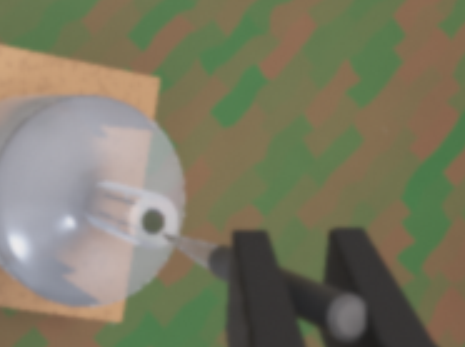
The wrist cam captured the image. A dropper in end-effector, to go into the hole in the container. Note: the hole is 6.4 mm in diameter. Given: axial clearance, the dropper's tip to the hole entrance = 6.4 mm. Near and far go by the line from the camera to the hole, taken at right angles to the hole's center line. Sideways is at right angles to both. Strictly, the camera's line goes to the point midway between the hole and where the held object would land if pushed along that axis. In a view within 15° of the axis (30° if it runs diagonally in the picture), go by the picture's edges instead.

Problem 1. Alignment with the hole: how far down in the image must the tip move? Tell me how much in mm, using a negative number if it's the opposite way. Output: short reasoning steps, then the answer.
Tip at x=164, y=235, hole at x=153, y=221
Gap along the axis ≈ 6.4 mm
Pushed straight in, it lands at x=154, y=231
Its miss has a component of 9.4 px down in the image
Scale that way ≈ 4.2 px/mm
Offset = 9.4 / 4.2 = 2.2 mm
Final answer: -2.2

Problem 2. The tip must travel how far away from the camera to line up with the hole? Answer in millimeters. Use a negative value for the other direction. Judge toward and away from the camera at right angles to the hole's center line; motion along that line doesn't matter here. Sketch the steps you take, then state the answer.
Tip at x=164, y=235, hole at x=153, y=221
Gap along the axis ≈ 6.4 mm
Pushed straight in, it lands at x=154, y=231
Its miss has a component of 3.7 px away from the camera
Scale that way ≈ 3.83 px/mm
Offset = 3.7 / 3.83 = 1.0 mm
Final answer: -1.0

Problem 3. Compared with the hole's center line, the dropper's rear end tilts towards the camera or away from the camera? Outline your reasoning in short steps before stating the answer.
If it were straight, the dropper would be seen about 24° from end-on
It's seen about 21° from end-on
Its rear end leans 24 - 21 = 3° towards the camera, so its tip points away from the camera
Final answer: towards

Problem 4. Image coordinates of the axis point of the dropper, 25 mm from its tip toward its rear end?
x=204, y=253

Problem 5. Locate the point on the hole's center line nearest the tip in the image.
x=163, y=225

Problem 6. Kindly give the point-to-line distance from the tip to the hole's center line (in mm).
2.4
